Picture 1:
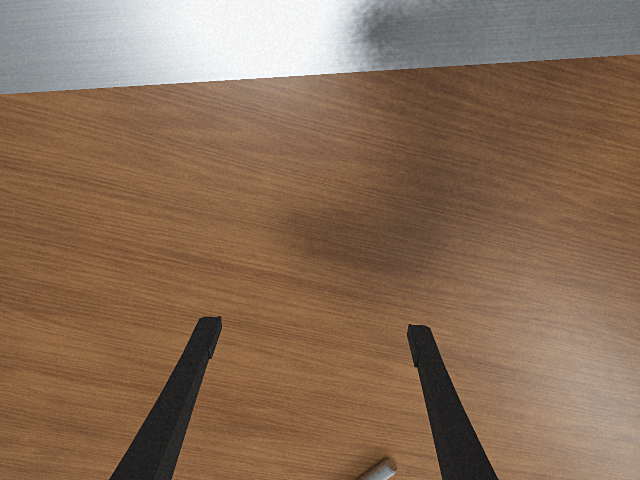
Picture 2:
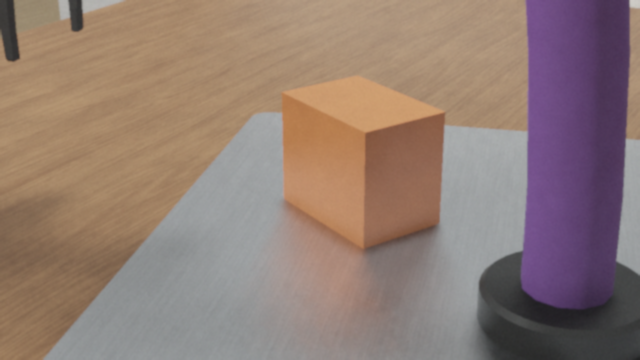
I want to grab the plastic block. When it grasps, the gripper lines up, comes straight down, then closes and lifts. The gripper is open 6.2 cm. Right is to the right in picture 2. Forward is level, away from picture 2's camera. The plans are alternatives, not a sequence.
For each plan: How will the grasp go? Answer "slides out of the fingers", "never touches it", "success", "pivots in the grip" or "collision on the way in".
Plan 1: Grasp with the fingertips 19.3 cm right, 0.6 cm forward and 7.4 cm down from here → collision on the way in
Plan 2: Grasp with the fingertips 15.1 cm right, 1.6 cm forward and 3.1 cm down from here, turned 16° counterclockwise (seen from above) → never touches it
